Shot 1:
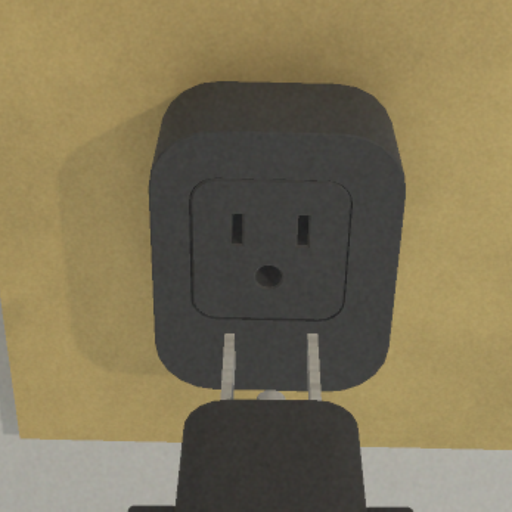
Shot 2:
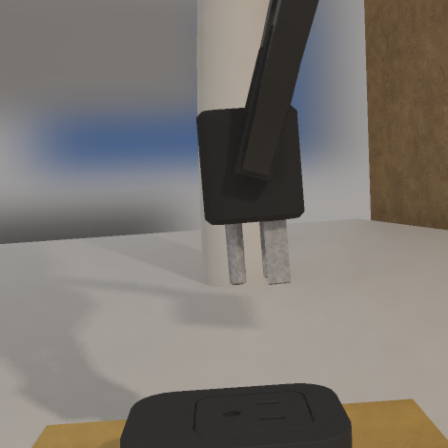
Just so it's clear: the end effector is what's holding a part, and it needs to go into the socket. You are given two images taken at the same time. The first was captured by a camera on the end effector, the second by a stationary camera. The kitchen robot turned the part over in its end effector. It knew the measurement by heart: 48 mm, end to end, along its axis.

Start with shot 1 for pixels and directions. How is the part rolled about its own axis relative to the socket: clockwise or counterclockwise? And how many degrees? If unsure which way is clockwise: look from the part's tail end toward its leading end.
counterclockwise, 1°
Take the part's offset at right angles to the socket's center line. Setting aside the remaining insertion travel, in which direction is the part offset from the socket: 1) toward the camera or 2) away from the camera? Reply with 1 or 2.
1
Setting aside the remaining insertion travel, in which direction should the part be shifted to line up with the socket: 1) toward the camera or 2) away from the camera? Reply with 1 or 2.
2
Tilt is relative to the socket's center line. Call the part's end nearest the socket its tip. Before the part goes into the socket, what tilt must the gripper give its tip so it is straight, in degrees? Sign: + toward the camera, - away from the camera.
-2°
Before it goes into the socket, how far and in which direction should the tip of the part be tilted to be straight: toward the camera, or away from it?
2° away from the camera
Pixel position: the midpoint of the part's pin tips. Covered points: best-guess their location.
(271, 371)
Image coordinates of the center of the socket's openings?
(269, 252)
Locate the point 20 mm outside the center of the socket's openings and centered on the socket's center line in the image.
(268, 318)
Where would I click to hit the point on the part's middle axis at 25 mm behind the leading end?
(270, 503)
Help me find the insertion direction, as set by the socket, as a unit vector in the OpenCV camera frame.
[0.01, -0.48, 0.88]
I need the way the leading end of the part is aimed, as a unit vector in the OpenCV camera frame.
[0.01, -0.51, 0.86]
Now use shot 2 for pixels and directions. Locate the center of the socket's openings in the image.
(252, 411)
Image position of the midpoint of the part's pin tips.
(259, 281)
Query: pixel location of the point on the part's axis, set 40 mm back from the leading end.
(247, 140)
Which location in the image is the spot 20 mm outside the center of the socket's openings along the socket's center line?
(249, 343)
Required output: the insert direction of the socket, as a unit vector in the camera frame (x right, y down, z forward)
[0.04, 1.00, 0.08]
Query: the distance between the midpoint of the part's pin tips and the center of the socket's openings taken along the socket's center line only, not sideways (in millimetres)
38 mm
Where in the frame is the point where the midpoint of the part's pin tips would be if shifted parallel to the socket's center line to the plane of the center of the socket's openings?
(264, 410)
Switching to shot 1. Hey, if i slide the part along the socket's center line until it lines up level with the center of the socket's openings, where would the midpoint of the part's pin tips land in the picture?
(271, 237)
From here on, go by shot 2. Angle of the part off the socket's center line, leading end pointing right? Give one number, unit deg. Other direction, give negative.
2
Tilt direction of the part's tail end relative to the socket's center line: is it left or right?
left
